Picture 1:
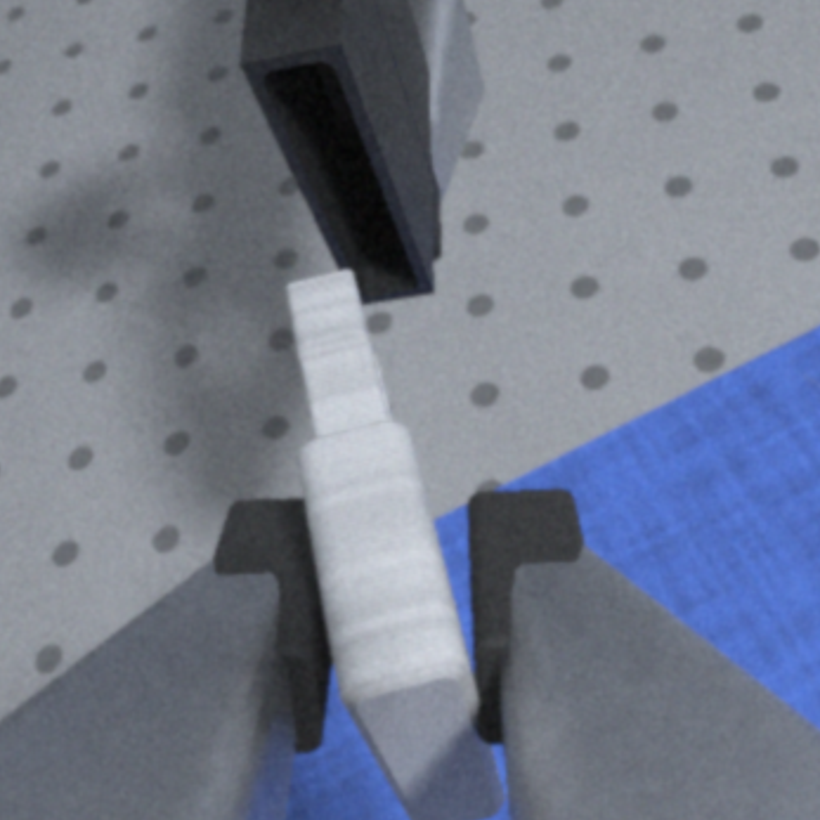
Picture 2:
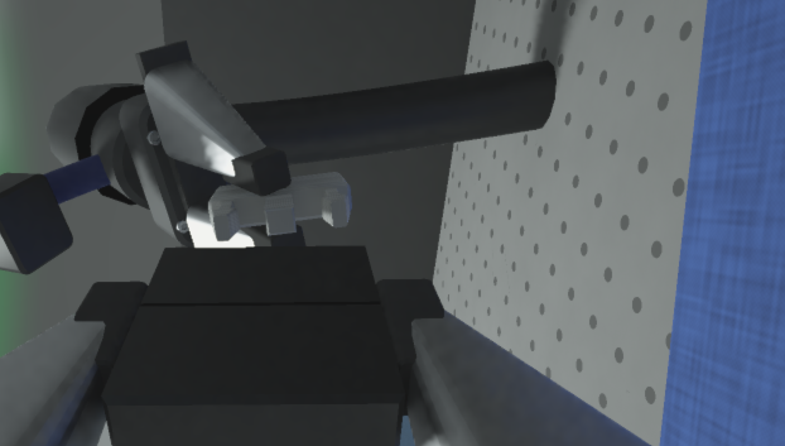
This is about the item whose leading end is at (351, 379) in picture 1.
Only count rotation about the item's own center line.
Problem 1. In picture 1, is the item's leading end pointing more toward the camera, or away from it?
Away
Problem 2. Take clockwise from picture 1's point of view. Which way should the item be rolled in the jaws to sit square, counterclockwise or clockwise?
Clockwise
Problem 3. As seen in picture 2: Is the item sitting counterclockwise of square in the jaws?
No
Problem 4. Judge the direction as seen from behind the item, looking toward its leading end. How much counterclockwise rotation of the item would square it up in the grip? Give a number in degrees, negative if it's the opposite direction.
-5.6
